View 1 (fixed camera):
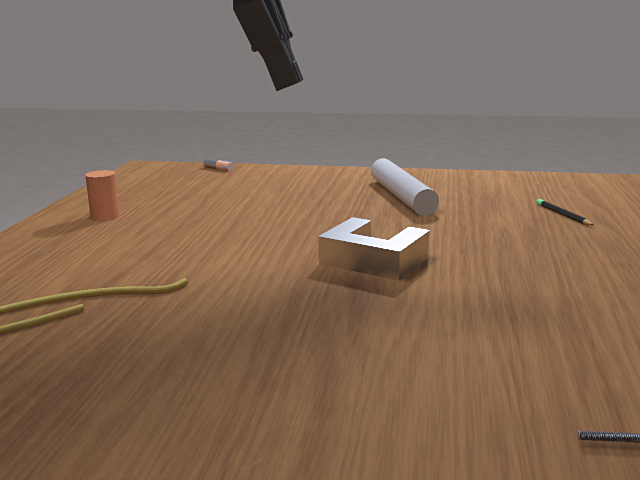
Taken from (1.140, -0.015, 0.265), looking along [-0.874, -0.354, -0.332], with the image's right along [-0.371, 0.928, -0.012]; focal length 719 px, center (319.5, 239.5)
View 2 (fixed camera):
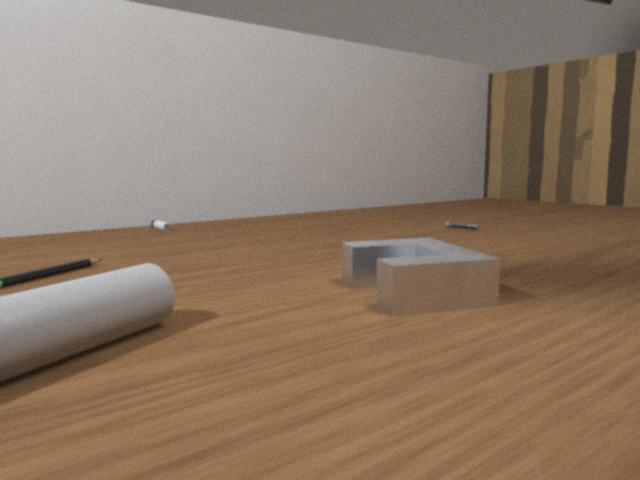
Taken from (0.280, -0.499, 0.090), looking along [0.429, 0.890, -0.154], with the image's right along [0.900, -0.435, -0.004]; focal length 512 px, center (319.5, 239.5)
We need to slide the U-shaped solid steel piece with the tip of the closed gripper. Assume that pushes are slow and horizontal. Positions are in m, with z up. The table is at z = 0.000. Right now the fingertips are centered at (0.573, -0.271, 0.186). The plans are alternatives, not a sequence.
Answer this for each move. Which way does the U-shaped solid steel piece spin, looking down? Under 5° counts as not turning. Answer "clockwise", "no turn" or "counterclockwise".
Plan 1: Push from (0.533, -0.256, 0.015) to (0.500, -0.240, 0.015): clockwise
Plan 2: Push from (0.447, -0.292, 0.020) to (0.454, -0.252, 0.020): clockwise
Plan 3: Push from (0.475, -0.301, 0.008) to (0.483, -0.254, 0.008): no turn
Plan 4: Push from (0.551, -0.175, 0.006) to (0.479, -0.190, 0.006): counterclockwise
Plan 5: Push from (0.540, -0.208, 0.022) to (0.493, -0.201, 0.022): counterclockwise
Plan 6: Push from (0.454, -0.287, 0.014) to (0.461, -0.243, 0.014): clockwise
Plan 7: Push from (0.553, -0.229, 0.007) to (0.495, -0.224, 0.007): no turn
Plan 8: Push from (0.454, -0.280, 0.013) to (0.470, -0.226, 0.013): clockwise
